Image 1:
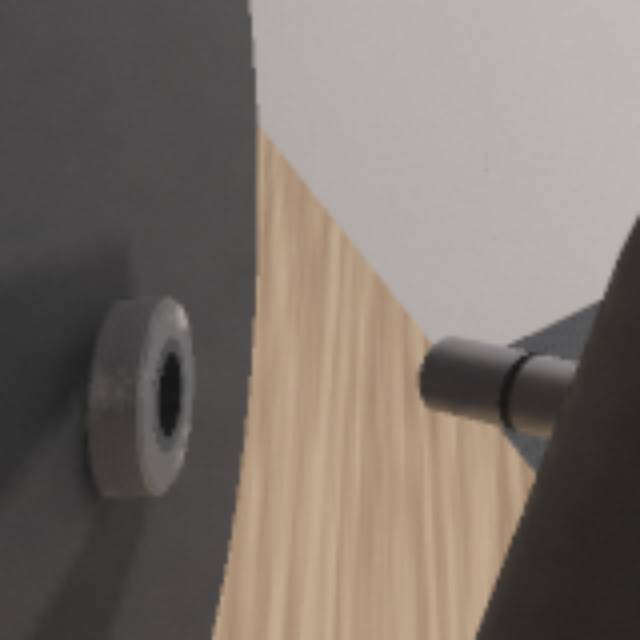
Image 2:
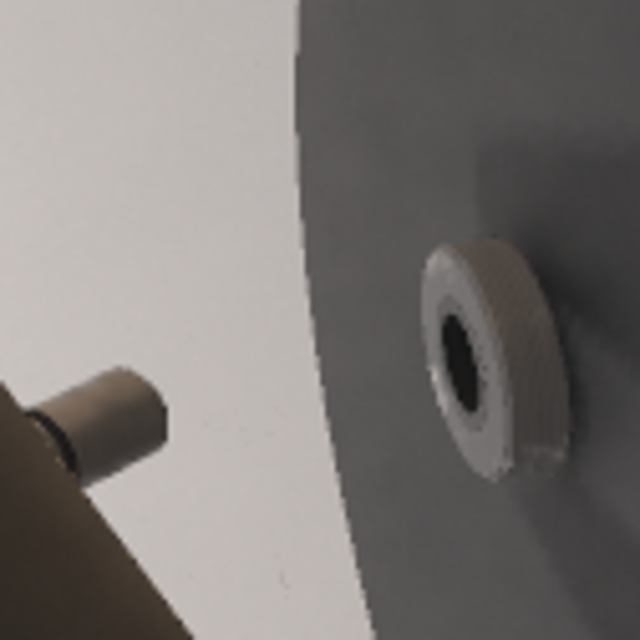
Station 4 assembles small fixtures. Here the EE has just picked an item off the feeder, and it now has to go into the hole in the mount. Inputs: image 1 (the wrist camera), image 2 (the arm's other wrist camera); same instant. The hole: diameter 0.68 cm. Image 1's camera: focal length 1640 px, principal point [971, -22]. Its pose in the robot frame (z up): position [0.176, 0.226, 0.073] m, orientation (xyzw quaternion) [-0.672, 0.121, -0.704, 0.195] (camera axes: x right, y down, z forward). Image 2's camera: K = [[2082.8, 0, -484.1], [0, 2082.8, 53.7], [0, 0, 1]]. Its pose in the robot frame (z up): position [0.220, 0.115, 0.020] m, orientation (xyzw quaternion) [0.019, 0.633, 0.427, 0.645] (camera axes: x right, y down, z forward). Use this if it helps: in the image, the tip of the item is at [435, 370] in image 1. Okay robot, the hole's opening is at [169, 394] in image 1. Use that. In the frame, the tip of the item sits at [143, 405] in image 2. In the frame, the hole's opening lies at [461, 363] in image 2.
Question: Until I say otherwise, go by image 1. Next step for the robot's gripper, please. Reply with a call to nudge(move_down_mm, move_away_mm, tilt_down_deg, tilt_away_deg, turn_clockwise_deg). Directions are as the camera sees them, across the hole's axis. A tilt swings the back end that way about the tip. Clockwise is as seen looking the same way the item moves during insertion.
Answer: nudge(0.8, -0.8, -13, 31, 0)
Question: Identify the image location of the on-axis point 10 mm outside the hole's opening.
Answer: [298, 387]
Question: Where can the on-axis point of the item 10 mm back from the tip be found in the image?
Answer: [532, 393]
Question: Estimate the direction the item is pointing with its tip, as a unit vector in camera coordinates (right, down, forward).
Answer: [-0.93, -0.10, 0.36]
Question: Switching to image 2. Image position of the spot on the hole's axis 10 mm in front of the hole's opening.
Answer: [308, 384]
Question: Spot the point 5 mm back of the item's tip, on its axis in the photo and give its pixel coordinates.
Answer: [89, 431]
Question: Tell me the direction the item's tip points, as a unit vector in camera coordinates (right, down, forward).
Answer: [0.86, -0.29, 0.42]
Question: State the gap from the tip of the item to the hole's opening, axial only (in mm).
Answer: 20.8
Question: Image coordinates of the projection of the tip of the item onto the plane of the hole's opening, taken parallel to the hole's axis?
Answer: [456, 362]
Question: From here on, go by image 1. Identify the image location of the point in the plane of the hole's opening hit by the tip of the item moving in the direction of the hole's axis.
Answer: [172, 384]
